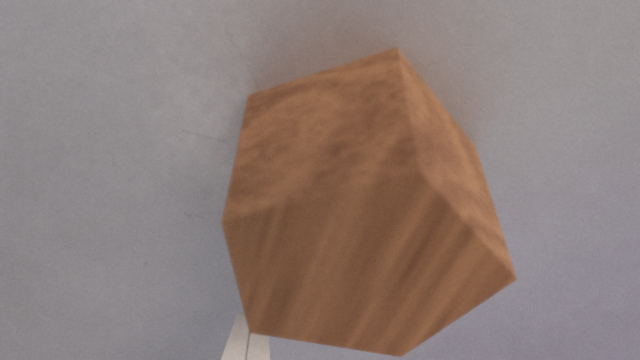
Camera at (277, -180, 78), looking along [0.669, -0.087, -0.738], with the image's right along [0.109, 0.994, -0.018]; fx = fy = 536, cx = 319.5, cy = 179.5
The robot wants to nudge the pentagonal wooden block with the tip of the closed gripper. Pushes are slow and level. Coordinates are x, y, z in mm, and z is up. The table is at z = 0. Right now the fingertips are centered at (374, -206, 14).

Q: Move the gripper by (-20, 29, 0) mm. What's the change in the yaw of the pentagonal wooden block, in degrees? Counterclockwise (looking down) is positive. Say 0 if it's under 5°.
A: 26

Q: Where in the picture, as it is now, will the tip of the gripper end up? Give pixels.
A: (388, 249)

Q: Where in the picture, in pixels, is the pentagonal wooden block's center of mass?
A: (357, 208)
